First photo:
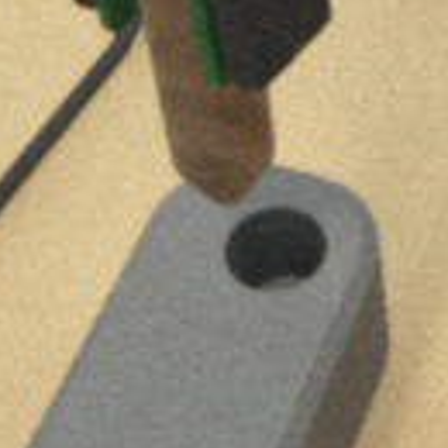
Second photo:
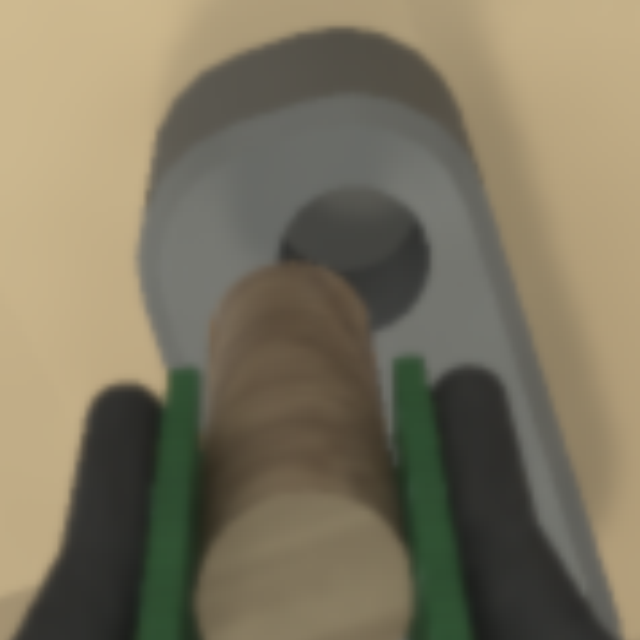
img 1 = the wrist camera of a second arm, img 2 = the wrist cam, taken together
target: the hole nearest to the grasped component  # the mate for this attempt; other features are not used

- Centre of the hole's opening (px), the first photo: (275, 248)
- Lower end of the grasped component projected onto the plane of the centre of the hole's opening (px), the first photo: (238, 230)
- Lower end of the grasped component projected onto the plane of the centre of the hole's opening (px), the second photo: (286, 268)
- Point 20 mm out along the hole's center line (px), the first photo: (255, 134)
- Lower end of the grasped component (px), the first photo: (229, 188)
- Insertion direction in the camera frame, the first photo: [0.04, 0.68, 0.73]
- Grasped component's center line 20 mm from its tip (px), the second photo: (294, 421)
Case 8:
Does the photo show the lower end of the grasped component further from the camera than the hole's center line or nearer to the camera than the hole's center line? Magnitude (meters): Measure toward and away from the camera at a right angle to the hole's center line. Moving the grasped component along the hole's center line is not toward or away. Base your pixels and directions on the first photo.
0.0035 m further
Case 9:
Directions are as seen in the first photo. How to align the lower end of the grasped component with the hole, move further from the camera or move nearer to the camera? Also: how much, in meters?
0.0035 m nearer
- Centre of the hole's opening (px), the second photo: (354, 261)
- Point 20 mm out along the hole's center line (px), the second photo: (367, 370)
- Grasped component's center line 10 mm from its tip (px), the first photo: (219, 129)
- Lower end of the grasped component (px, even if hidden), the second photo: (287, 307)
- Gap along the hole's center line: 0.0076 m
